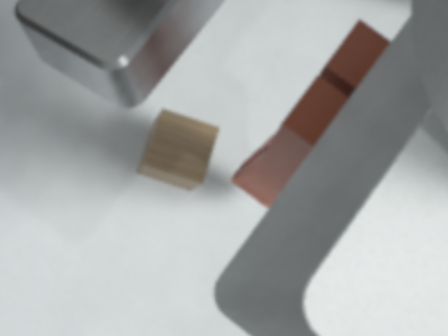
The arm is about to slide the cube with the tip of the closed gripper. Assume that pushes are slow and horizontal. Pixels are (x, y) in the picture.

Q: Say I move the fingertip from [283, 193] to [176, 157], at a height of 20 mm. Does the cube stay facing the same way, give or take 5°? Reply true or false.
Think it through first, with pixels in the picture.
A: In the picture, it goes mostly left.
The center of mass is at [176, 151]. Projected to the push's height, it's at [180, 147].
The push's line passes below the center of mass.
Pushing left, below the center of mass, turns it clockwise.
Answer: false
